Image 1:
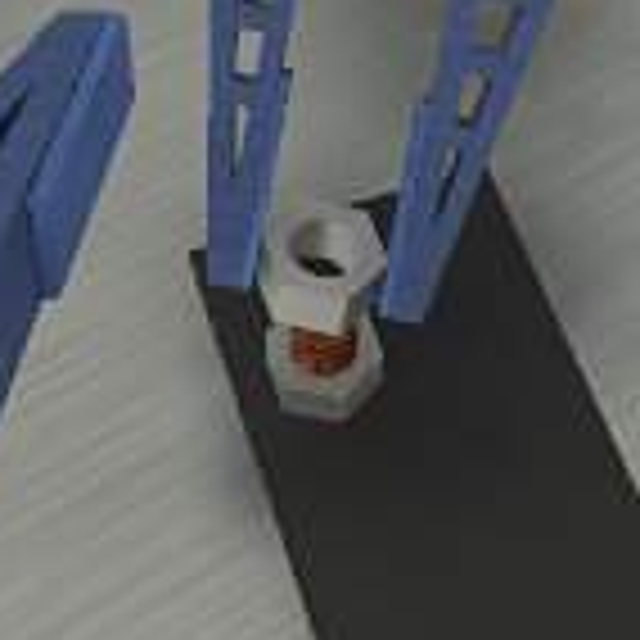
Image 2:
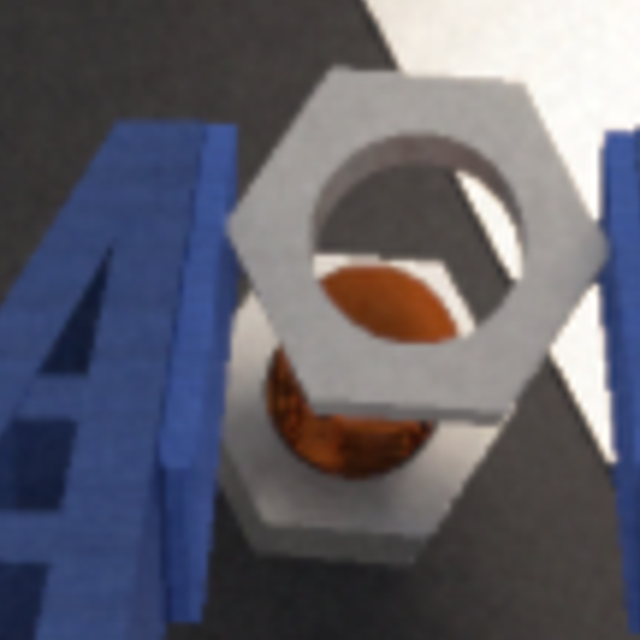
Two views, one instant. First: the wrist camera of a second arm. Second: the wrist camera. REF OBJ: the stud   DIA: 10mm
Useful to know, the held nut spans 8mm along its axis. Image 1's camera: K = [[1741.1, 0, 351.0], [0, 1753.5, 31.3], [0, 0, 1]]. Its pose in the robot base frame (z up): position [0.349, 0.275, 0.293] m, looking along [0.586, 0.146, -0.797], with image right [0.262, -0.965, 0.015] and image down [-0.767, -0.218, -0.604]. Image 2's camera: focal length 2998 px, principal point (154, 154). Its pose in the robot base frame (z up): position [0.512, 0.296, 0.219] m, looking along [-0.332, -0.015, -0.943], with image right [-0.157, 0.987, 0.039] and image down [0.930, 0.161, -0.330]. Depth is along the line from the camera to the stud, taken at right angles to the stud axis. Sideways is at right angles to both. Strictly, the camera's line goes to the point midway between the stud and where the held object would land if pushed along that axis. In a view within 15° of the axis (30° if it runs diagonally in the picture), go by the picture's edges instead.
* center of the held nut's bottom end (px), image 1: (316, 284)
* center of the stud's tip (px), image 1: (324, 314)
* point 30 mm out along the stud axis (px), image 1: (325, 207)
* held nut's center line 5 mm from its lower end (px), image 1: (321, 263)
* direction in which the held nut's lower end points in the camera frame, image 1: [-0.15, 0.70, 0.69]
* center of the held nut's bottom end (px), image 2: (416, 263)
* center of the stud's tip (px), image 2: (372, 346)
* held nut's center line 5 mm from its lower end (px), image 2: (416, 248)
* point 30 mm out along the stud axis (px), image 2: (445, 164)
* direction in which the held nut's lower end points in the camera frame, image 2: [0.08, 0.18, 0.98]
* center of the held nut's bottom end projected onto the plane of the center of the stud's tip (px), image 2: (391, 323)
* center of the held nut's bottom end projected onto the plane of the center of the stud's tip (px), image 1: (316, 321)

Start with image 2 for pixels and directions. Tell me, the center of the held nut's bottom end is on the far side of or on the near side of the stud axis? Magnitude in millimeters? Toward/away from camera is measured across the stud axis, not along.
far side, 1.6 mm

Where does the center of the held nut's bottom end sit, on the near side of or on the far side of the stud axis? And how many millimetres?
far side, 1.6 mm

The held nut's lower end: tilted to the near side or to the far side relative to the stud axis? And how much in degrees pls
far side, 11.2 degrees

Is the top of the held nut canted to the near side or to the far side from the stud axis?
near side

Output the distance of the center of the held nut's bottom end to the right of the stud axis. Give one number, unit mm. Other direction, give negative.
0.5

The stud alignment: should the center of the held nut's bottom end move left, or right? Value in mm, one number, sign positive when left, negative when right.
0.5

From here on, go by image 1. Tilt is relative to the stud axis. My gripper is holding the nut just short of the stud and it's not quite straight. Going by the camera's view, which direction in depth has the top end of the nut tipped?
Away from the camera

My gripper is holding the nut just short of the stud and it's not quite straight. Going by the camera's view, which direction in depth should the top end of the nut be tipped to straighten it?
Toward the camera

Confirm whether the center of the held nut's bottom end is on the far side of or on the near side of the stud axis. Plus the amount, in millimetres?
near side, 1.1 mm

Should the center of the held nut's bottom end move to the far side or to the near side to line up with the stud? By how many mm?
far side, 1.1 mm
